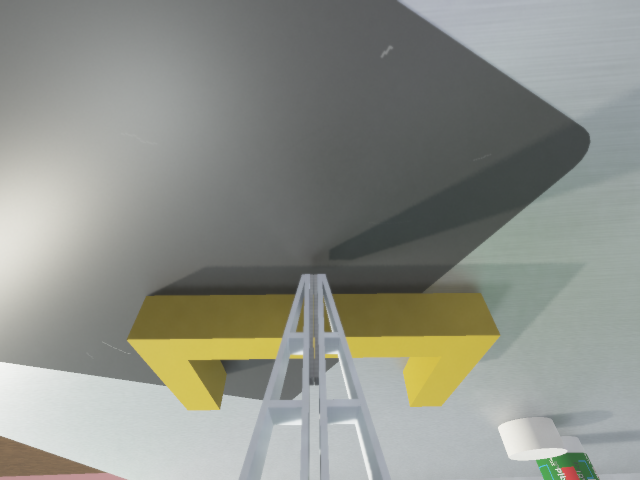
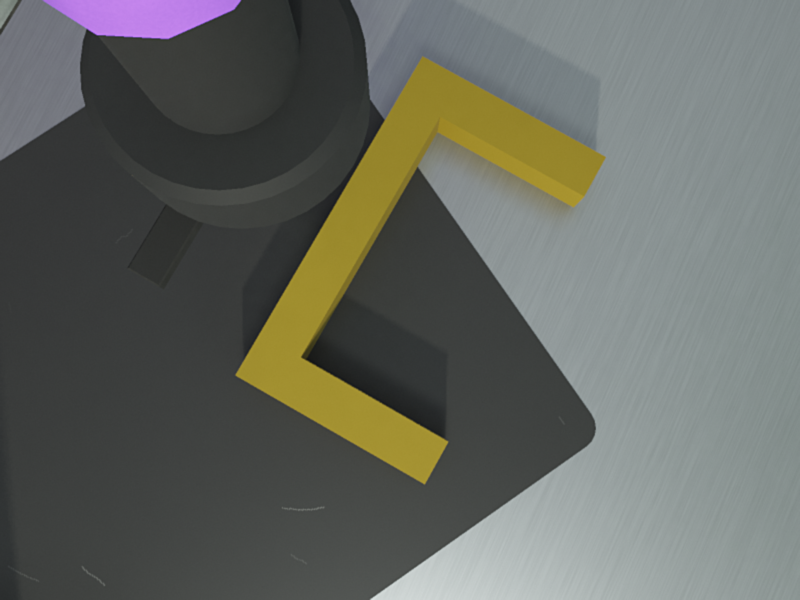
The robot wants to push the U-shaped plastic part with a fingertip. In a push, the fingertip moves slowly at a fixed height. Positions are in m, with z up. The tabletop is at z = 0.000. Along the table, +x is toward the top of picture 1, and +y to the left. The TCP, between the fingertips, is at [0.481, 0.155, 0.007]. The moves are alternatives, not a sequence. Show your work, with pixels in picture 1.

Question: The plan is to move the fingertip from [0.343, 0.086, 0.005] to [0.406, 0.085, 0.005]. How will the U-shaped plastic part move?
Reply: Center of mass: [315, 347]
Path: [410, 393] to [434, 353]
Looking along the push, its line passes 0.071 m right of the center of mass.
Pushing on the right turns it counterclockwise.
Answer: It slides, and turns counterclockwise by about 15° (seen from above).

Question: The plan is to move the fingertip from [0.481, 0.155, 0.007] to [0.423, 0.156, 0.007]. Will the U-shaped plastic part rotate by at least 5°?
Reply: Center of mass: [315, 347]
Path: [313, 279] to [314, 345]
Looking along the push, its line passes 0.001 m right of the center of mass.
That leaves almost no lever to turn it.
Answer: No
